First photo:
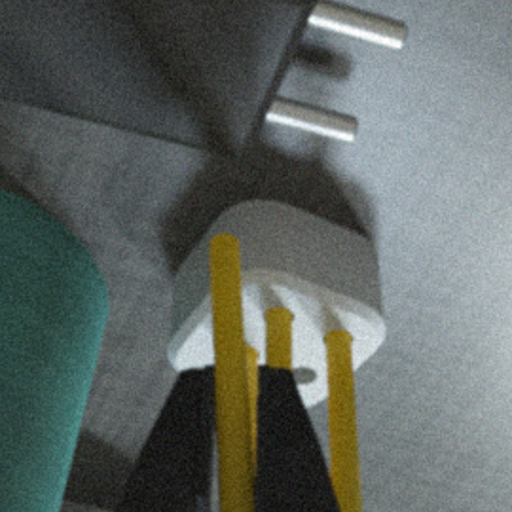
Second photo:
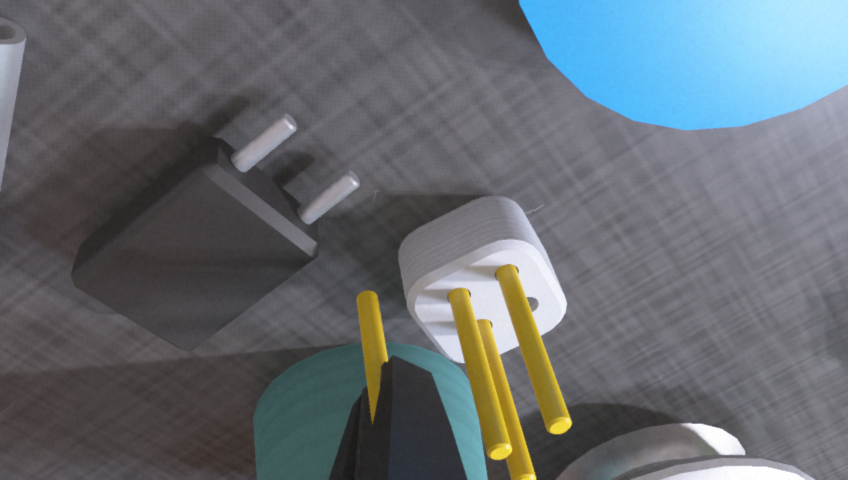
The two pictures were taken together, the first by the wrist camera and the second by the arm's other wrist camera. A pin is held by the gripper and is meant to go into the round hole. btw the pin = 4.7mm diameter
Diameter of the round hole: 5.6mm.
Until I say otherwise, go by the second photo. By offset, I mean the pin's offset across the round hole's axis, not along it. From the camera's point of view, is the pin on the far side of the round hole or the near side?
The near side

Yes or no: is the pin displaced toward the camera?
Yes

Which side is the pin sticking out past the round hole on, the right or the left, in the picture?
left

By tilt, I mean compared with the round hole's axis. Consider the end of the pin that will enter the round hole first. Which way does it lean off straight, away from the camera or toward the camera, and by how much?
Away from the camera, 5°

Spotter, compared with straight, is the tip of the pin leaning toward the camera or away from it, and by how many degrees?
Away from the camera, 5°

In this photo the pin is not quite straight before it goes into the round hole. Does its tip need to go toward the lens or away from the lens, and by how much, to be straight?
Toward the lens, 5°
